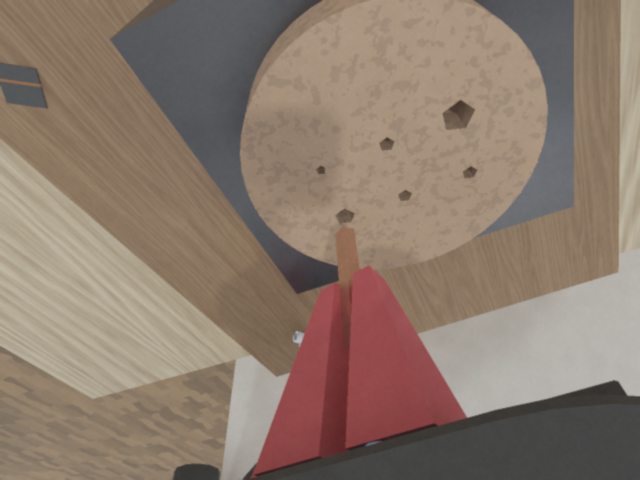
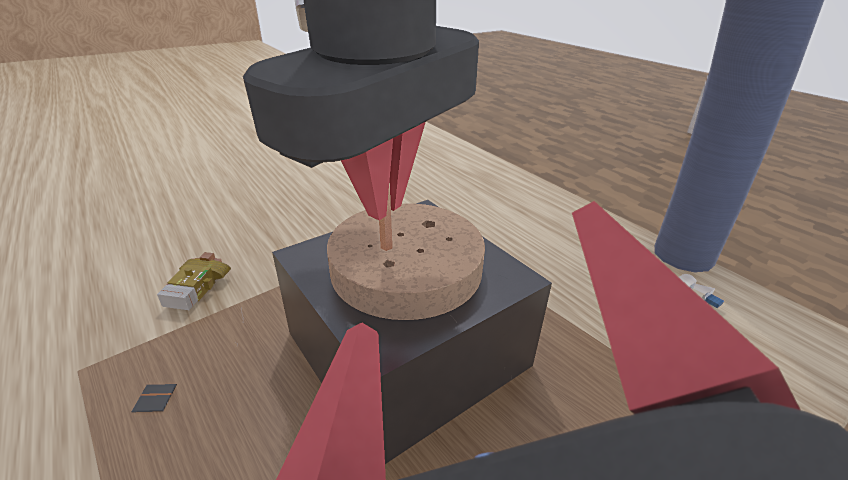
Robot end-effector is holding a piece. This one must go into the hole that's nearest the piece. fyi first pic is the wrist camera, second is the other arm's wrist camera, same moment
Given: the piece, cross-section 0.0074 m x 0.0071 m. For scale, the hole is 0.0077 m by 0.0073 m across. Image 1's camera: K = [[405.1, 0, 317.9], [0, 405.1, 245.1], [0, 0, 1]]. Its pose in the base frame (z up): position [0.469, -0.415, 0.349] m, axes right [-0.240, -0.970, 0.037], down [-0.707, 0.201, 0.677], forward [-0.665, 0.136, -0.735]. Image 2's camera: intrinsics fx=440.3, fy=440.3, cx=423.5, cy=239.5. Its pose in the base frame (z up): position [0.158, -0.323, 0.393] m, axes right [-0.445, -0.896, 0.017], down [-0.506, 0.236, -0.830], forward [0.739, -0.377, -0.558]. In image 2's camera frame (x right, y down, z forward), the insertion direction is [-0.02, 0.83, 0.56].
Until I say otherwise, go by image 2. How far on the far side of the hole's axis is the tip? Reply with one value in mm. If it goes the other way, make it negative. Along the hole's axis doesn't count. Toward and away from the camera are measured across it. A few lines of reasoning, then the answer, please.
Image 2: tip at (386, 247), hole at (389, 263)
Image 1: tip at (345, 233), hole at (345, 217)
Let g be the gap along the axis, d the offset away from image 2's camera, and s the offset to the right in image 2
s ≈ -1.0 mm
In image 2 it looks 10.1 mm out along the axis: 0.8 g + 0.6 d = 10.1
In image 1 it looks 6.2 mm out along the axis: 0.63 g - 0.75 d + 0.21 s = 6.2
Solving: g = 11.7 mm, d = 1.3 mm
Answer: 1.3
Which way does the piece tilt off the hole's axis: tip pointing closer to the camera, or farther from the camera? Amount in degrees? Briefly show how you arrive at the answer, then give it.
Tip at (386, 247)
20 mm back along its center line: (385, 219)
If it were straight, that would be at (385, 219)
The difference has a component of 0.1 px closer to the camera
At about 0.87 px/mm, that's 0.1 / 0.87 = 0.1 mm
Its tail end leans asin(0.1 / 20) = 0° that way
Answer: 0°
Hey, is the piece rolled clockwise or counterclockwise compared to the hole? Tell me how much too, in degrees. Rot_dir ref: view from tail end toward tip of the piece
16° counterclockwise
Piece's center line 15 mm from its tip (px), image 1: (348, 262)
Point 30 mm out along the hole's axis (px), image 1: (352, 272)
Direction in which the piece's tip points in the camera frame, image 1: [-0.02, -0.68, 0.73]
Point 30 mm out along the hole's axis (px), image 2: (387, 223)
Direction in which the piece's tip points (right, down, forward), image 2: [0.00, 0.83, 0.56]
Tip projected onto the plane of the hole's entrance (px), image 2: (387, 262)
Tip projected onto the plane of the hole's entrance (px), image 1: (343, 214)
